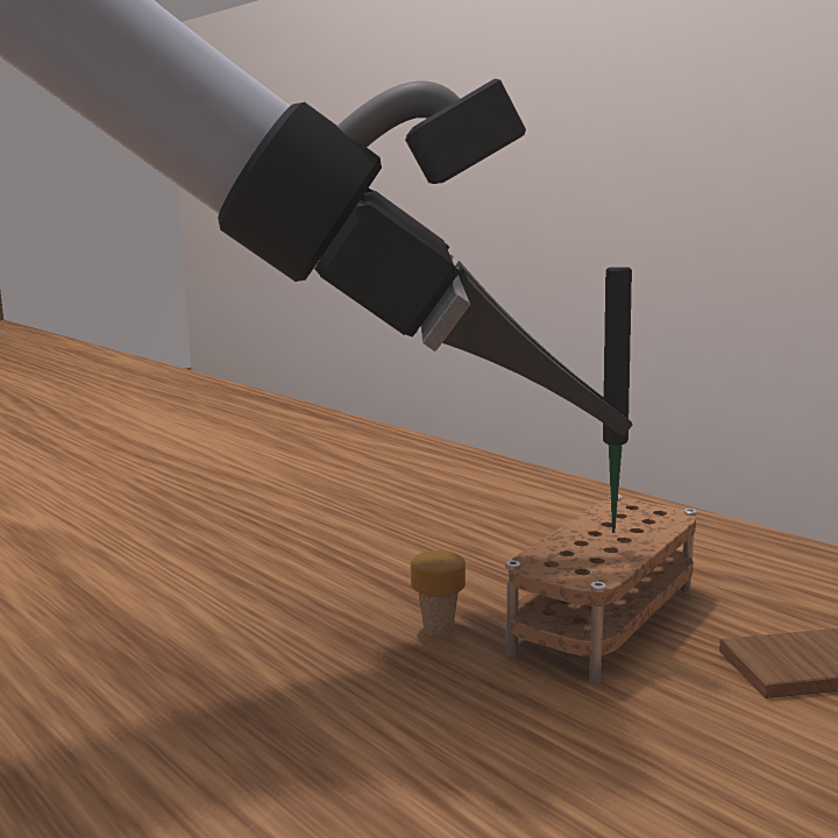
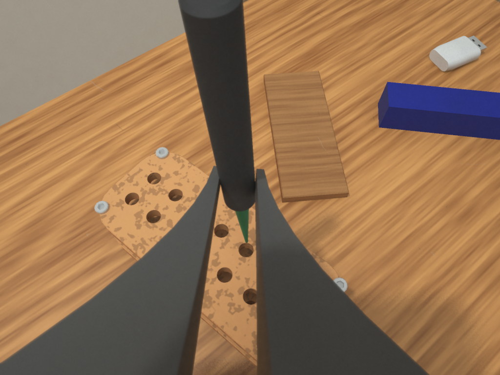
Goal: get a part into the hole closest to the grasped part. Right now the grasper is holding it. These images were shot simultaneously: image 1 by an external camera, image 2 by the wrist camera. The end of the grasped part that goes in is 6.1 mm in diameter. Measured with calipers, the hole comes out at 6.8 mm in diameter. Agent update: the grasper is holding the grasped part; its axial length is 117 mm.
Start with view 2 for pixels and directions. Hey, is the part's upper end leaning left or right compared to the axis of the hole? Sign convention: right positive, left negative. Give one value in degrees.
-3
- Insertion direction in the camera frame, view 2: [-0.01, 0.48, 0.88]
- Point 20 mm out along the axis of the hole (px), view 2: (246, 232)
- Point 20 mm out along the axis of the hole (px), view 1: (612, 507)
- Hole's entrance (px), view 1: (611, 550)
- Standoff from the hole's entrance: 8 mm
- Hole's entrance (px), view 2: (246, 249)
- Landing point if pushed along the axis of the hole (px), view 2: (246, 248)
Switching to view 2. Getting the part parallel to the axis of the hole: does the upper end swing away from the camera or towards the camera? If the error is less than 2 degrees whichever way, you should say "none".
none
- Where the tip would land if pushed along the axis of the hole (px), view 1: (612, 550)
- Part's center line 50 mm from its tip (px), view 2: (238, 185)
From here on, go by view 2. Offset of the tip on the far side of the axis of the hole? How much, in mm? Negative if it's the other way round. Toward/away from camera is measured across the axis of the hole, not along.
1
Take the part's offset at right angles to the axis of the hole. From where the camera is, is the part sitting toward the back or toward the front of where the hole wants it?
back
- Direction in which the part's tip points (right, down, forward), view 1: [0.02, 0.98, 0.19]
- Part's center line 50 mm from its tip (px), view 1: (615, 422)
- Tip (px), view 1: (613, 532)
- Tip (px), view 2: (246, 241)
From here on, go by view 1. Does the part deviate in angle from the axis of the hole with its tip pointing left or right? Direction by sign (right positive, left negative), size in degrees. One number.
1
